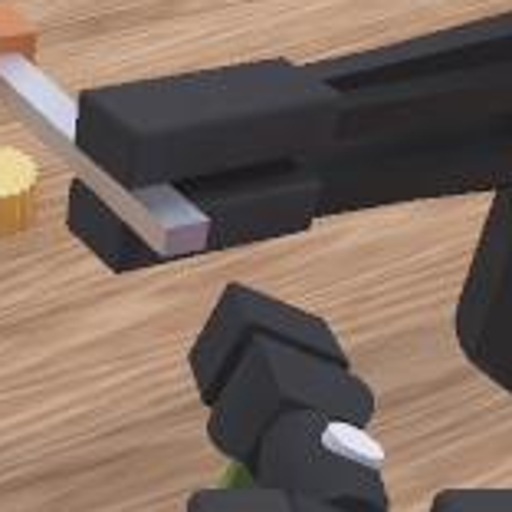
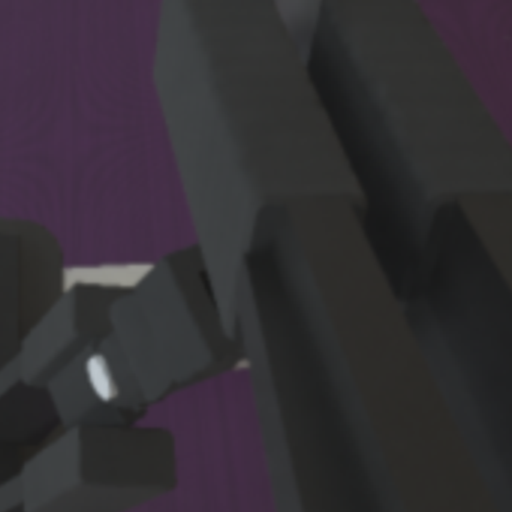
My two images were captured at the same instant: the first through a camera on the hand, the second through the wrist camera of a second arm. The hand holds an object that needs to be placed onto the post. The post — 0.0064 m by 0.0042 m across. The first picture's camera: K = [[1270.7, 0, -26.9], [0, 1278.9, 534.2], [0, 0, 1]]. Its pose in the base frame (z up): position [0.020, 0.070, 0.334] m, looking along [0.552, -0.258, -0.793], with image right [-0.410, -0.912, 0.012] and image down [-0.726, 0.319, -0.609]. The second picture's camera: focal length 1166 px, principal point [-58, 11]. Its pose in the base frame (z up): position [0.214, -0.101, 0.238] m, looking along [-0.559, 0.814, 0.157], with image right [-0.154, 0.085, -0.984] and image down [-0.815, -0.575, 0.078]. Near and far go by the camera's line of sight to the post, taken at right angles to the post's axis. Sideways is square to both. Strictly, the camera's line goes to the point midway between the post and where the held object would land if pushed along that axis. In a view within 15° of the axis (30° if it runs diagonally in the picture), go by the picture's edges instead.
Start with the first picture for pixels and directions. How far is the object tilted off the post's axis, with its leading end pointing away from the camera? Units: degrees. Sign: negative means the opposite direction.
25
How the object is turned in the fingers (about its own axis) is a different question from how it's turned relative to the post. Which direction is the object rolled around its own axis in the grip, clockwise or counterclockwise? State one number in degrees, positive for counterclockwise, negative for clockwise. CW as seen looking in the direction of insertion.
-23
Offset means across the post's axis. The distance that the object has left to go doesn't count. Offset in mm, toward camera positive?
1 mm
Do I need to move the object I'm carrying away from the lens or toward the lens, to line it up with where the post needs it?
I need to move it away from the lens.
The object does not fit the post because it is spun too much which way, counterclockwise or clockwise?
clockwise
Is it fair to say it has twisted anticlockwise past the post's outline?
No
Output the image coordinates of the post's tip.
[186, 238]
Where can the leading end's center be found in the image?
[255, 339]
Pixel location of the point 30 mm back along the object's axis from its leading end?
[312, 465]
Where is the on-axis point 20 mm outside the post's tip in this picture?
[272, 318]
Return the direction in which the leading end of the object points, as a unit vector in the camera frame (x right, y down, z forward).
[0.00, -0.54, 0.84]
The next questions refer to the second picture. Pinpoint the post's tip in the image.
[249, 175]
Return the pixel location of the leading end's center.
[226, 293]
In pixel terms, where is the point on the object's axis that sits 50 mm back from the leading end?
[104, 388]
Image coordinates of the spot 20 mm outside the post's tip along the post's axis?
[223, 305]
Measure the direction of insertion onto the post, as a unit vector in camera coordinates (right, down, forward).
[0.00, -0.82, -0.58]
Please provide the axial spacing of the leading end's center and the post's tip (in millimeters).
22 mm
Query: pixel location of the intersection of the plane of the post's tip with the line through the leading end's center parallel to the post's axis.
[254, 155]
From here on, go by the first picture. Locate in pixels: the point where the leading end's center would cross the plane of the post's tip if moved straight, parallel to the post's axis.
[163, 252]
